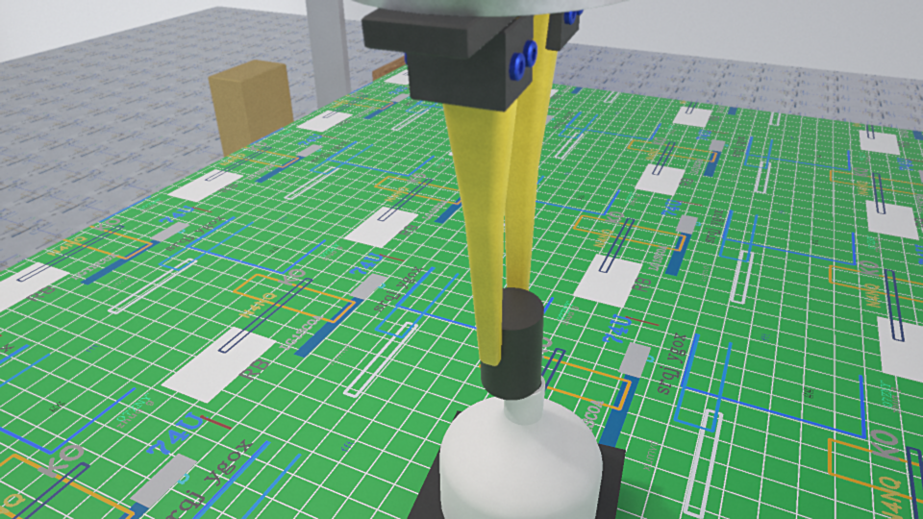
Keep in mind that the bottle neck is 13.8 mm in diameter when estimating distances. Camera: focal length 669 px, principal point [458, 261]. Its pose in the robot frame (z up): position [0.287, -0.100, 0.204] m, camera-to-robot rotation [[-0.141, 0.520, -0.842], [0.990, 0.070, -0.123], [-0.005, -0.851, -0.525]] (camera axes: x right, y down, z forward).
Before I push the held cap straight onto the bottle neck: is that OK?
No. Tilt the held cap's top 5 degrees away from the camera, pivoting on its lower end. Move the held cap 5 mm right. Then guide it straight on.
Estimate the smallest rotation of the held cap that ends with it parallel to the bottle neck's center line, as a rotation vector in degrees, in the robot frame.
[-2, -5, 0]
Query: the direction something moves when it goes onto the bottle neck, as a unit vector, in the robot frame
[0.00, 0.00, -1.00]
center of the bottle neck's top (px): [525, 381]
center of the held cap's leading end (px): [510, 378]
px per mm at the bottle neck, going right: 2.9
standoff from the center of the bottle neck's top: 1 mm
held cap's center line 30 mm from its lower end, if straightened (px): [514, 306]
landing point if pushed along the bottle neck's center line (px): [510, 380]
